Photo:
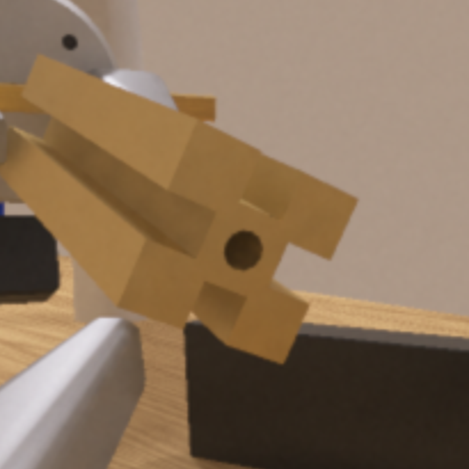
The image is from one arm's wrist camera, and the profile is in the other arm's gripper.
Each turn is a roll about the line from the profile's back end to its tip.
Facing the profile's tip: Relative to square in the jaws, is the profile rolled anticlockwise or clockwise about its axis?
clockwise

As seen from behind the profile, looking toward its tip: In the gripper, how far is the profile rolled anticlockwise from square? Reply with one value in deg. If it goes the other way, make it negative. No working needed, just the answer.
22

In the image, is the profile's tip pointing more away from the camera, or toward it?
toward
